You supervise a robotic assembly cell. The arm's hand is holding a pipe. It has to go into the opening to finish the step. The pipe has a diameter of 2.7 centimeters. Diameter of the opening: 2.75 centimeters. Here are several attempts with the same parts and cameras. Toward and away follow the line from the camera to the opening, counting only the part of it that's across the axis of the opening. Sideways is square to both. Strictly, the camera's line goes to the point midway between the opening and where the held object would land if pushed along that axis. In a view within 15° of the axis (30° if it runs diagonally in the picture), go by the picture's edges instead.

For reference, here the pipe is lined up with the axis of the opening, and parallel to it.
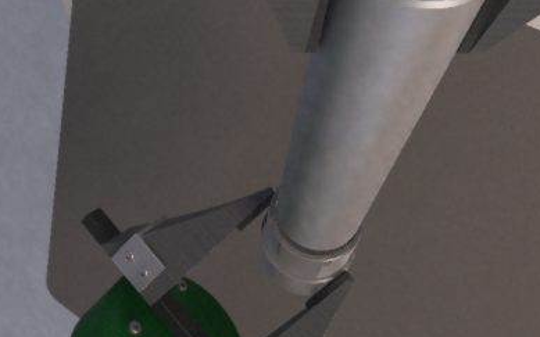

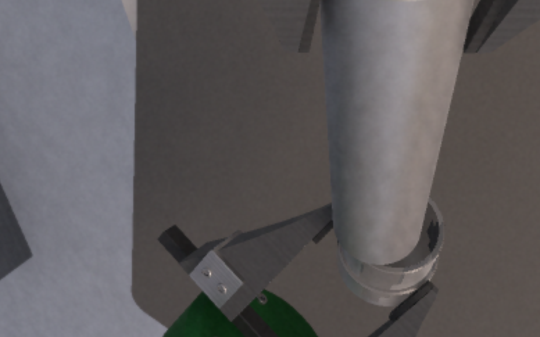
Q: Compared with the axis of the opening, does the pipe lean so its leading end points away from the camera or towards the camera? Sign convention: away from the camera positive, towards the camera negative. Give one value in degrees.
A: -2
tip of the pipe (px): [376, 223]
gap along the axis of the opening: 1.9 mm

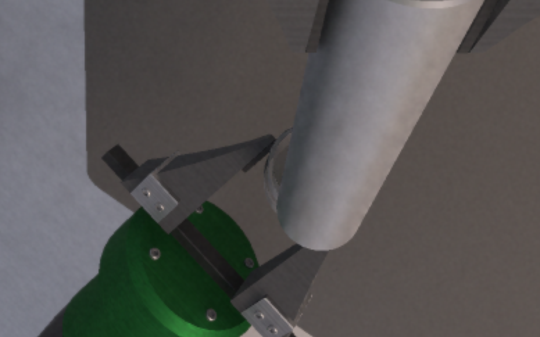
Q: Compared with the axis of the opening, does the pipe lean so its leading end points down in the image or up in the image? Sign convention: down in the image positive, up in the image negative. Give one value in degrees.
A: 13
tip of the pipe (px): [318, 209]
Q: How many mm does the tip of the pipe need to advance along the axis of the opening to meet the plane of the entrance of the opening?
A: Unclear from nearly end-on: roughly 9 to 32 mm. A look from the side would settle it.

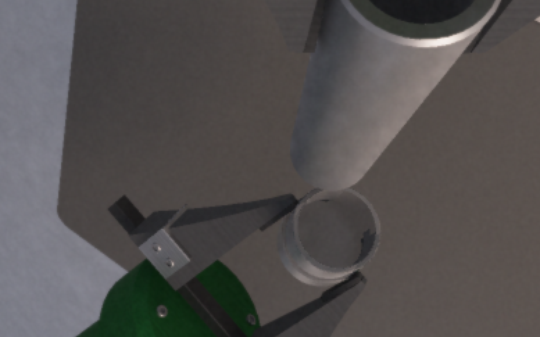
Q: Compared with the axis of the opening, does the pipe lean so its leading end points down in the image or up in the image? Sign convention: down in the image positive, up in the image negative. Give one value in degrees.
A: -2
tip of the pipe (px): [330, 150]
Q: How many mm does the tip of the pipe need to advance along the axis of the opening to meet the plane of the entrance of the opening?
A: Unclear from nearly end-on: roughly 14 to 38 mm. A look from the side would settle it.

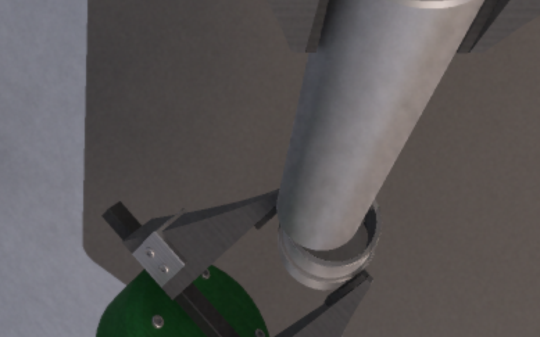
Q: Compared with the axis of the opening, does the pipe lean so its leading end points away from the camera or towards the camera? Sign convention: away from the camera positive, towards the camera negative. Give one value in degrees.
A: -7
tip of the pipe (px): [318, 209]
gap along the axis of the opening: 1.8 mm

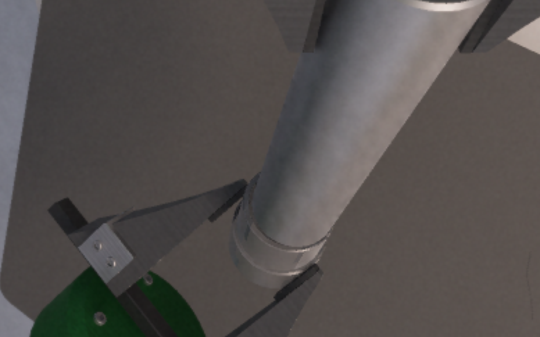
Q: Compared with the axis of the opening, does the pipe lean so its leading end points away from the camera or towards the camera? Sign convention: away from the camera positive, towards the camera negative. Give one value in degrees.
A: 2
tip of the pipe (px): [293, 205]
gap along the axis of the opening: 4.6 mm

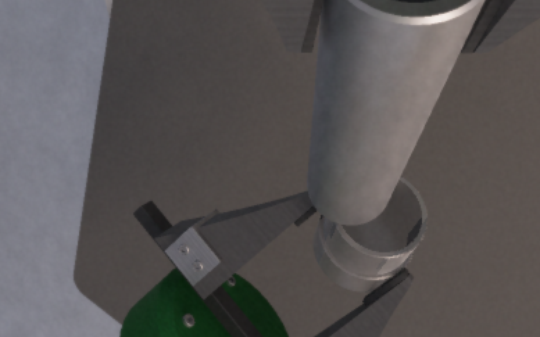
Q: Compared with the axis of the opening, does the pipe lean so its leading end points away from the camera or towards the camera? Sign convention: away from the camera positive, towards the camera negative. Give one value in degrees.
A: 7
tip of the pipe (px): [348, 184]
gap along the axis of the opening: 4.3 mm

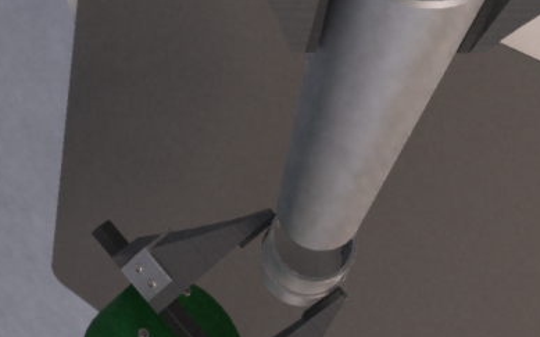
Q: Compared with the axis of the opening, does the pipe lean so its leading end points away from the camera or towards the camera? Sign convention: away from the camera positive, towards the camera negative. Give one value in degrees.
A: -3
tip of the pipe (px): [318, 209]
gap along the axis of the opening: 23.8 mm
